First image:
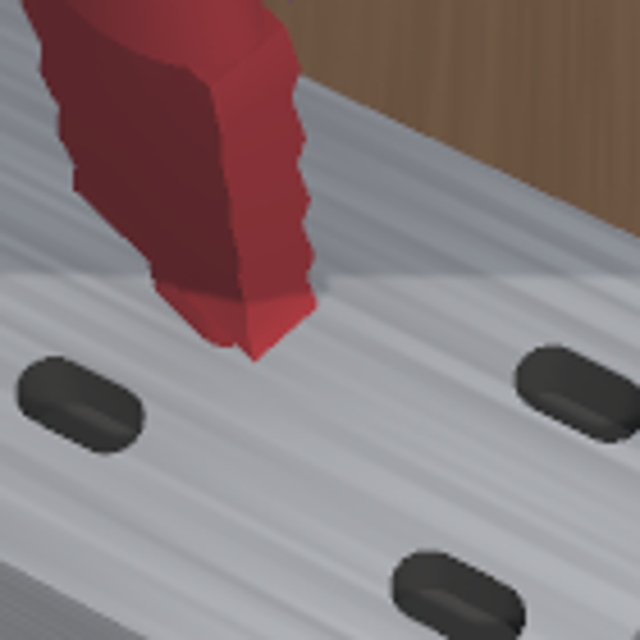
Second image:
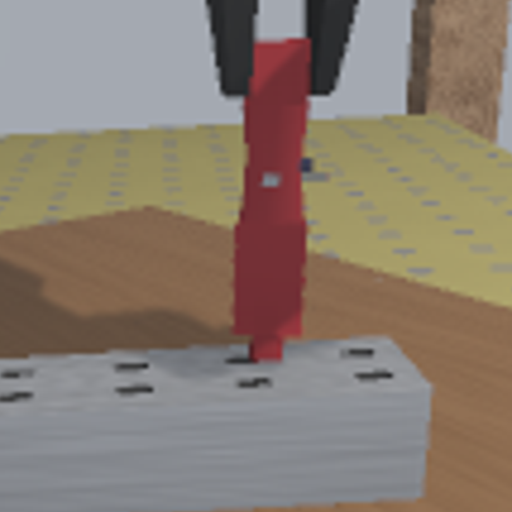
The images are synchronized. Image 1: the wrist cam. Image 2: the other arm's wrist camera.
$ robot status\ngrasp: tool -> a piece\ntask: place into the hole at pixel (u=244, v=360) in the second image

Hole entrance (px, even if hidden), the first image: (209,209)
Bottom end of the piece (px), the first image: (204,302)
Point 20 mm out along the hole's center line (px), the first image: (169,15)
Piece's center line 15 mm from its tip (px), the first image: (180,171)
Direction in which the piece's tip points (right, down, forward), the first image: [0.00, 0.25, 0.97]
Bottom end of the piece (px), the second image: (266,359)
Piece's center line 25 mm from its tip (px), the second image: (270,255)
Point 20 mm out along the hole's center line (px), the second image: (244,280)
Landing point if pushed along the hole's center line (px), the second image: (265,368)
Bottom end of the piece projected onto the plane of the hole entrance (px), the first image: (209,320)
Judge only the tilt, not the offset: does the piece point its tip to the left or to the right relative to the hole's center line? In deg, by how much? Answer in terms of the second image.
1° left
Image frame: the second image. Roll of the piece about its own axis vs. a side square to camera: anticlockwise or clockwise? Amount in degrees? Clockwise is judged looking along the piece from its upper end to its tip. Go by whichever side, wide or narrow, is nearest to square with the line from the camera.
Unclear from this view: probably between 28° clockwise and 38° anticlockwise. I'd look again from closer, or from another side.
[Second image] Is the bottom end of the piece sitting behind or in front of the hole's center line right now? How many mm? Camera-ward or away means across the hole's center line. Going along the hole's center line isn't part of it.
6.4 mm in front
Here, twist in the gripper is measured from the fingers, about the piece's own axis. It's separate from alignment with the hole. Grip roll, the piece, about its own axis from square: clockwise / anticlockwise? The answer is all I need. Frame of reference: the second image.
Clockwise
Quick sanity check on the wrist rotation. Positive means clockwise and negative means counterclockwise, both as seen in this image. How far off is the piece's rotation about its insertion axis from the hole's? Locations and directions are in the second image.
16°
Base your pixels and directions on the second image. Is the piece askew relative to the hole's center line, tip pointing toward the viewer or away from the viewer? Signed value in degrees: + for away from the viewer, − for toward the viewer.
0
